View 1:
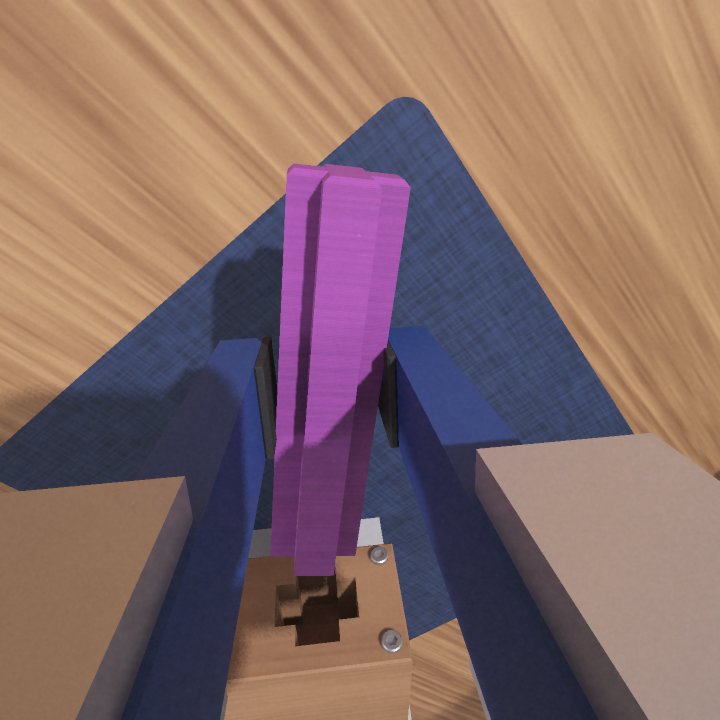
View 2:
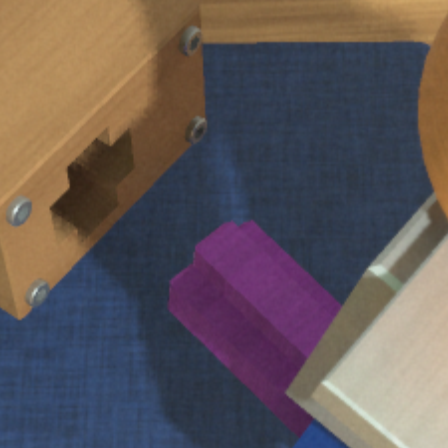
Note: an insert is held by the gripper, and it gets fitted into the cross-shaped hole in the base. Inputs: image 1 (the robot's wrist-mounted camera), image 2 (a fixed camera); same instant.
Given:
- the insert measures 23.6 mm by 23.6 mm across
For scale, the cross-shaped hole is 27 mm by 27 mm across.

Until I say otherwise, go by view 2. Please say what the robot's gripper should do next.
Swing the insert's back end 12° up in the image and 3° towards the camera, pivoting on its leading end. Move the insert 1.4 mm away from the camera. Then guide it straight in.
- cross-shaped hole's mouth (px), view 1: x=316, y=601
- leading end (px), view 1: x=312, y=544
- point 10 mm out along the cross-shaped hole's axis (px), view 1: x=314, y=584
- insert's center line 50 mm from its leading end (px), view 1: x=326, y=395
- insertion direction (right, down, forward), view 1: [0.02, 0.81, 0.58]
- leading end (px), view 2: x=205, y=261
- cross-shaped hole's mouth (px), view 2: x=93, y=187
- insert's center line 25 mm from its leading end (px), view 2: x=287, y=340
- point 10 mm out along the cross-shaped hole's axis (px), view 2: x=128, y=209
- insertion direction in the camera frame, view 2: [-0.80, -0.53, 0.29]
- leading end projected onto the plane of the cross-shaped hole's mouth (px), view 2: x=89, y=188
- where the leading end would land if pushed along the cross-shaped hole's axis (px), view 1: x=320, y=603

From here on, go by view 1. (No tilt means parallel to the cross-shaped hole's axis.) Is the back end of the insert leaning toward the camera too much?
No

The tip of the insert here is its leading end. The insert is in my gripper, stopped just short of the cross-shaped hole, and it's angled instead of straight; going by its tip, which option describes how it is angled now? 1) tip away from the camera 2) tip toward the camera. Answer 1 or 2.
2
